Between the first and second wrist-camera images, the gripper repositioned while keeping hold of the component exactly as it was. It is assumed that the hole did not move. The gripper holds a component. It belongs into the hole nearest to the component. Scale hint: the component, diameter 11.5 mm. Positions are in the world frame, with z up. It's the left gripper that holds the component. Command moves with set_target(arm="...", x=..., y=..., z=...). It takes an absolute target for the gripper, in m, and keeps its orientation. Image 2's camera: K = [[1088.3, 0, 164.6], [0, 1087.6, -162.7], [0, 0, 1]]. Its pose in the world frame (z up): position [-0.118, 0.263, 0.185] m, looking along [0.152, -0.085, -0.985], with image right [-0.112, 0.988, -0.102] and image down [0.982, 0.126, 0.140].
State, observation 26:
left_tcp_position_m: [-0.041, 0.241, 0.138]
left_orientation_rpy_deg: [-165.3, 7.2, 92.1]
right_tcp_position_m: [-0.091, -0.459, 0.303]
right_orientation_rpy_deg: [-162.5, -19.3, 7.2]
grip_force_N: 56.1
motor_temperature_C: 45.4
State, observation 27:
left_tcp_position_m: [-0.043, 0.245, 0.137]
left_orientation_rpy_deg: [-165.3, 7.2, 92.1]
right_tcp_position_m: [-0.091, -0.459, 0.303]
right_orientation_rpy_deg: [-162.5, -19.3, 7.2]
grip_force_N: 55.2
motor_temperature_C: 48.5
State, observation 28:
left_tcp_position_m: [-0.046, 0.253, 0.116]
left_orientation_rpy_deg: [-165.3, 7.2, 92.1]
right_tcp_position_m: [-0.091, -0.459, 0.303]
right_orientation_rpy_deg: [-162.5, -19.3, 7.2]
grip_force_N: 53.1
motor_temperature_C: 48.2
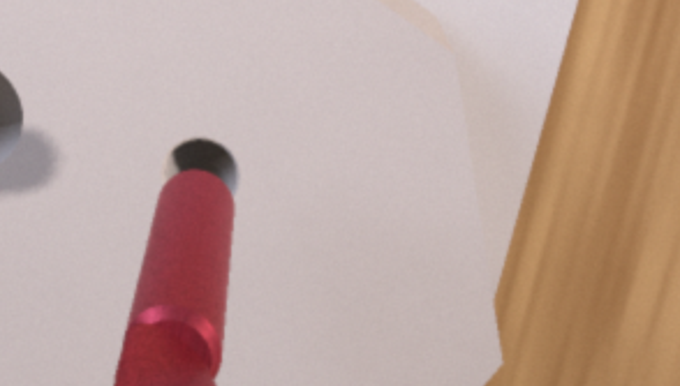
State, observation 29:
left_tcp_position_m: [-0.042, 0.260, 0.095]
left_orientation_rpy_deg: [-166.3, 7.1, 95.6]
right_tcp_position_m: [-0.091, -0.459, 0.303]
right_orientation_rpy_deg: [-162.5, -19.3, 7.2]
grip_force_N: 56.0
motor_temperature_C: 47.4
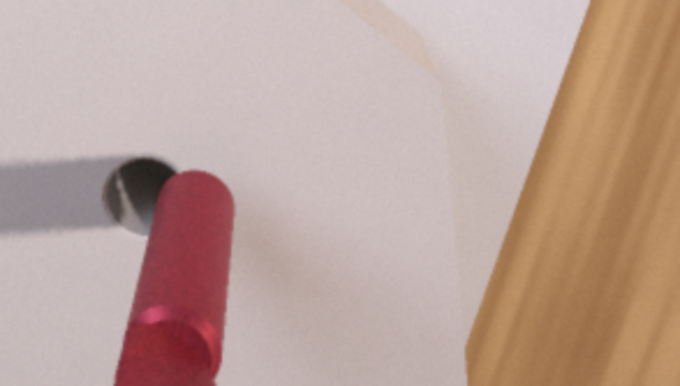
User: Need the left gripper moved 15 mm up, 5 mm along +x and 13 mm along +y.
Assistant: set_target(arm="left", x=-0.037, y=0.273, z=0.110)
